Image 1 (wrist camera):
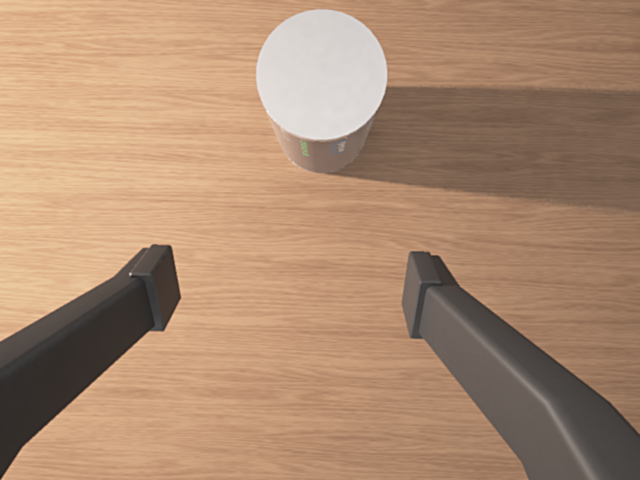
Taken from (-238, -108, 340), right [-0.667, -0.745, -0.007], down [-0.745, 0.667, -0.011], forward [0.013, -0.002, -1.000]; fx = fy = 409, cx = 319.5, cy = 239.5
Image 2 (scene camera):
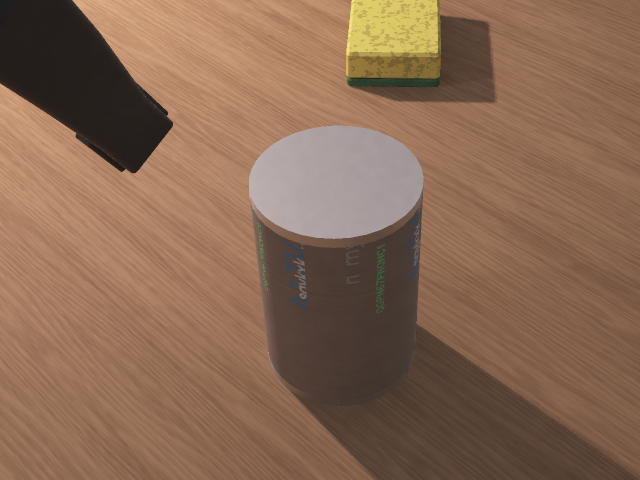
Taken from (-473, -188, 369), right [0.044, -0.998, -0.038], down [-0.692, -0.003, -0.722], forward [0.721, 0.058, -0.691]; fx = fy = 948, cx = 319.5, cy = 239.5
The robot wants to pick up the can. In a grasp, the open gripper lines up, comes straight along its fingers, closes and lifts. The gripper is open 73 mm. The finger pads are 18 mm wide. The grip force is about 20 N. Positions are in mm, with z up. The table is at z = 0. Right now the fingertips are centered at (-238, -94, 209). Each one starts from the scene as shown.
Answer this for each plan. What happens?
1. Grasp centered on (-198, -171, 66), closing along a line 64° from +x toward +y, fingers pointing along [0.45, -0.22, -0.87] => A finger hits the can on the way in.
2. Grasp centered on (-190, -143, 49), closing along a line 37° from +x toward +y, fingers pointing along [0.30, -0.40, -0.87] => It slips out as the fingers close.
